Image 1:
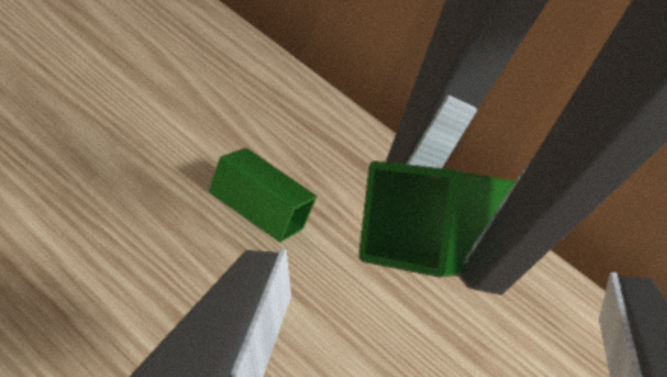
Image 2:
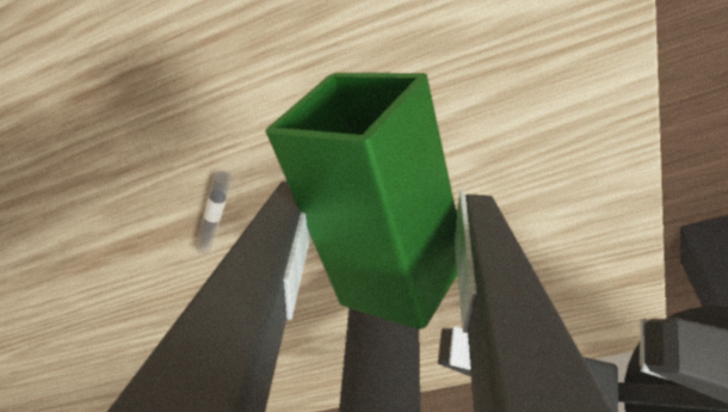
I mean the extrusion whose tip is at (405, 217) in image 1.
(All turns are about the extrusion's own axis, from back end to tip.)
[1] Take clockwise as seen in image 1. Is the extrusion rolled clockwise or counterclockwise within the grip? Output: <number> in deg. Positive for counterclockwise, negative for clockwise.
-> 27.9
